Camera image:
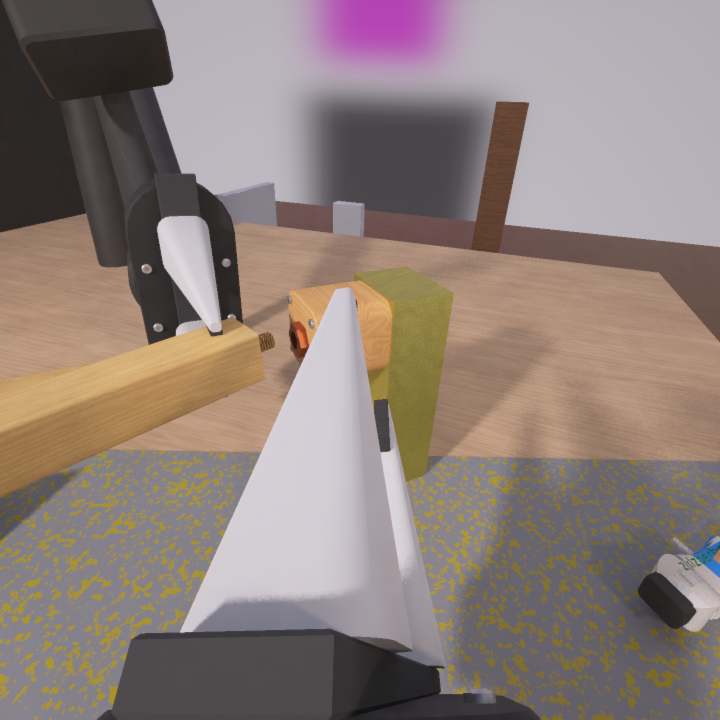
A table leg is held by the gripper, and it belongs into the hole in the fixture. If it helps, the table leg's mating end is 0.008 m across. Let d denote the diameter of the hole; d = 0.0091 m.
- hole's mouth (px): (294, 340)
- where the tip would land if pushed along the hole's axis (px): (298, 334)
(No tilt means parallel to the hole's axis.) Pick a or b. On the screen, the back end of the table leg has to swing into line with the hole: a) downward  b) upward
b
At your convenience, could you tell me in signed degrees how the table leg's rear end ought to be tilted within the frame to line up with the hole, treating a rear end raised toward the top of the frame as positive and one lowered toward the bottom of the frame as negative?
+10°
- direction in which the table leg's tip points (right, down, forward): [0.74, -0.36, 0.57]
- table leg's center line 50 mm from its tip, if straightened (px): (150, 361)
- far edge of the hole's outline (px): (291, 340)
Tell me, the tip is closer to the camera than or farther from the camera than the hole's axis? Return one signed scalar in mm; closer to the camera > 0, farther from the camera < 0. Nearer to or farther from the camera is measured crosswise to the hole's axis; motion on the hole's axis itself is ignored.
8.8
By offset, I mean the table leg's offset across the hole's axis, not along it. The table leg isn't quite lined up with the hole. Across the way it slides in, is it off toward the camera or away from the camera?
toward
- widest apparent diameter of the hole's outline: 19 px
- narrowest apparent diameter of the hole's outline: 5 px
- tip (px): (270, 339)
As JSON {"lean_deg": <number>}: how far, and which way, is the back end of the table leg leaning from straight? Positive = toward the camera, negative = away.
{"lean_deg": 13}
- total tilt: 16°
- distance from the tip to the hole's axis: 9.1 mm
